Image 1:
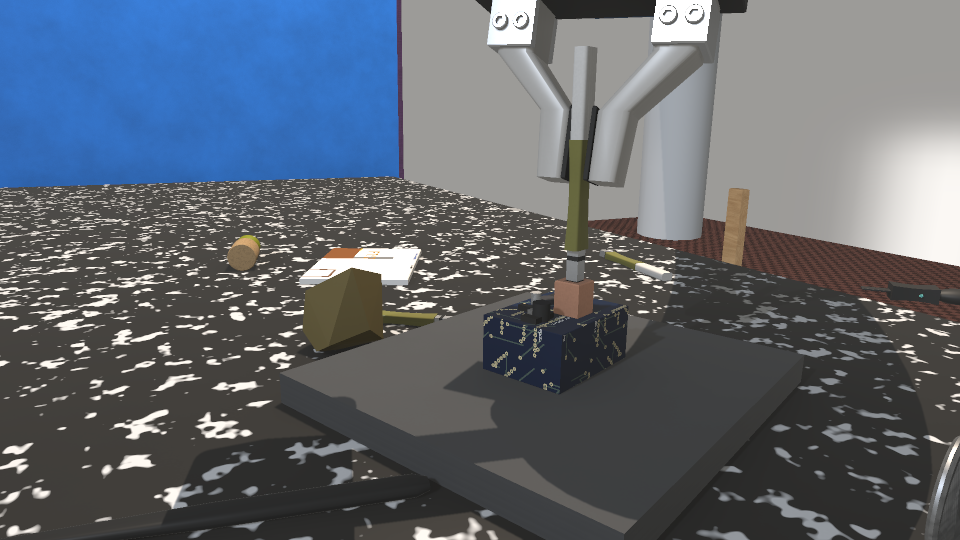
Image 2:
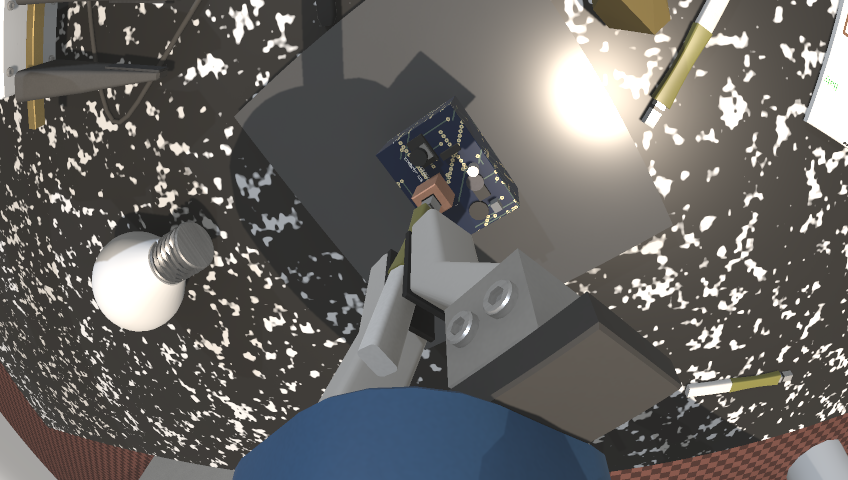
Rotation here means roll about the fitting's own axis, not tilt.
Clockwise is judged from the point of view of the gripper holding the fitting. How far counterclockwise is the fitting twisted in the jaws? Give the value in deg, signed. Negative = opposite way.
-14

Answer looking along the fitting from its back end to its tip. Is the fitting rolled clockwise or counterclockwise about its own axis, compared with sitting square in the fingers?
Clockwise

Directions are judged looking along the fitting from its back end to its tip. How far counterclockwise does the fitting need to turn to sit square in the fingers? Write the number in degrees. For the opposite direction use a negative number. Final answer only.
14
